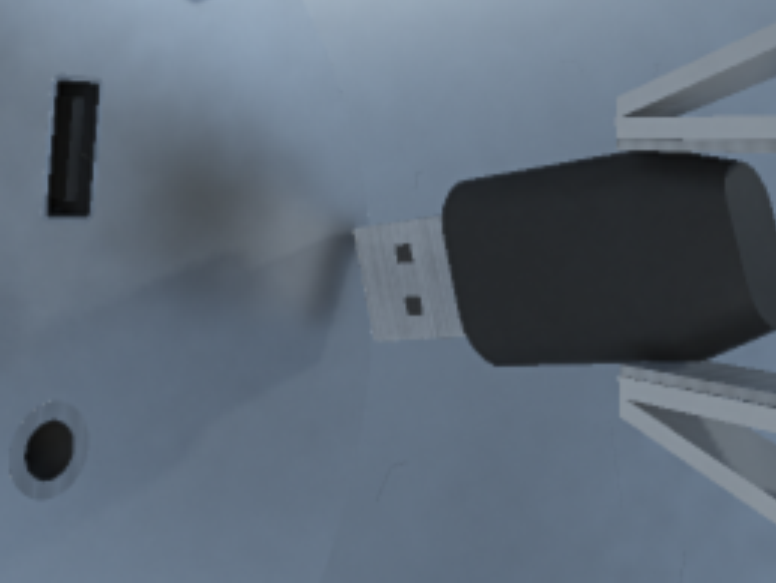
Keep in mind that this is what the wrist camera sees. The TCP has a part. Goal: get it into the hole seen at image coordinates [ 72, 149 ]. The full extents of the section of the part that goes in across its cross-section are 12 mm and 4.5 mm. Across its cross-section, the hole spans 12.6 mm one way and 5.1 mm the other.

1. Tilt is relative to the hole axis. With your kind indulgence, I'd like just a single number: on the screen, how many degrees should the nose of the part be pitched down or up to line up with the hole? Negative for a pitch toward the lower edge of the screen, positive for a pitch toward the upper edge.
+16°
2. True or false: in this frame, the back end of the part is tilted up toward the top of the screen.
True
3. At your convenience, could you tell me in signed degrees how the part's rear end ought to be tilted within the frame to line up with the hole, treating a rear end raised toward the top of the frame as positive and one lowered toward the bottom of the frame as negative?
-16°
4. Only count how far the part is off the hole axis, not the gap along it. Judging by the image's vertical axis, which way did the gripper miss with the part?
Down
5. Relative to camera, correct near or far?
Near
